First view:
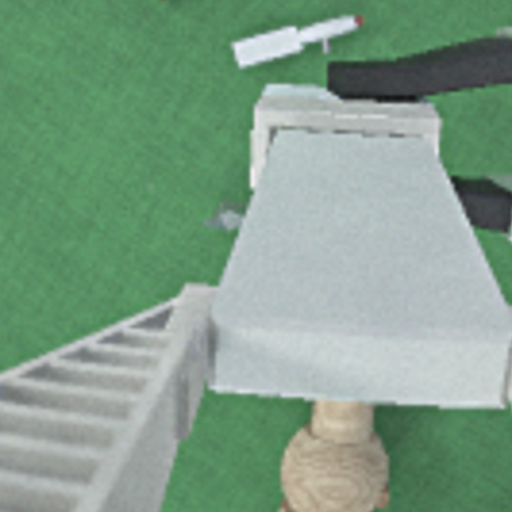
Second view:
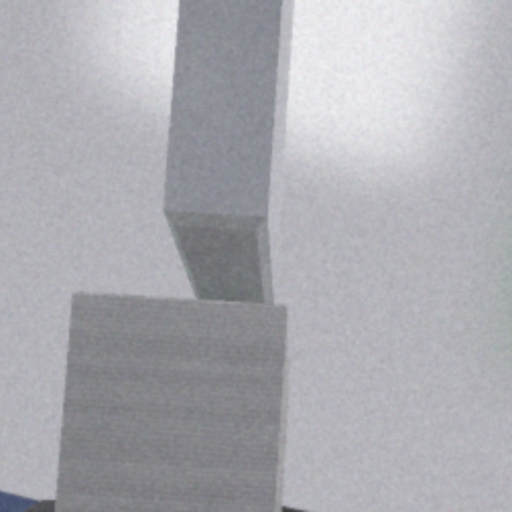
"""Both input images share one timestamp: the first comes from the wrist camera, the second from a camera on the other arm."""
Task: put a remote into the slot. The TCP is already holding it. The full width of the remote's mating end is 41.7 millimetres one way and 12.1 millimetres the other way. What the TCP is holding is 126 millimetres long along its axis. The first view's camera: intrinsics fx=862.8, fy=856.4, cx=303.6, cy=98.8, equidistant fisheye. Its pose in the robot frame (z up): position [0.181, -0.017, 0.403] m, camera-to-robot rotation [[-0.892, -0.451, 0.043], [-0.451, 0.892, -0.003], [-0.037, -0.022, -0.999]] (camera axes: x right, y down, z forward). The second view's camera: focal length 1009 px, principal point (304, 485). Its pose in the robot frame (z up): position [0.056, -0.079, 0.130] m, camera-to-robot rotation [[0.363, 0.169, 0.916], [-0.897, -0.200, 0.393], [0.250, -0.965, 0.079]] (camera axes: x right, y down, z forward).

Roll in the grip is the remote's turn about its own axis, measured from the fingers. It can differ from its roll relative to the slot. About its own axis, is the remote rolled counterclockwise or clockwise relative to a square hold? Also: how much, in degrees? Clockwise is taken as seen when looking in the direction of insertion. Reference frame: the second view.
0 degrees
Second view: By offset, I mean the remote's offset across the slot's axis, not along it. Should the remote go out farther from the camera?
Yes
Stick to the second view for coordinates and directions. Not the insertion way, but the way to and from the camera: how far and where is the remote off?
2 mm too close to the camera
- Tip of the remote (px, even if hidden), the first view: (352, 154)
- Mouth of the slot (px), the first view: (345, 155)
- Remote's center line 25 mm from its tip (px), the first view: (353, 177)
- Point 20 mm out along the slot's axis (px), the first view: (345, 173)
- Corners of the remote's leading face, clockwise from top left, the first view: (282, 132), (425, 142), (421, 176), (280, 166)
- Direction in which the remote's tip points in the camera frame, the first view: [0.04, -0.17, 0.98]
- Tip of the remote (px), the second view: (226, 275)
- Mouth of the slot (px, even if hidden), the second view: (202, 347)
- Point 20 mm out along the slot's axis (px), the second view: (212, 206)
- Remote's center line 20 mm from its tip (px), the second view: (236, 133)
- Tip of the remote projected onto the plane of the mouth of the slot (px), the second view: (221, 346)
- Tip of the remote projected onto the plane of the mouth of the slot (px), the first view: (352, 146)
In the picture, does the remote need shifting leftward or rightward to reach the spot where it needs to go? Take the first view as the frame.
It needs shifting leftward.
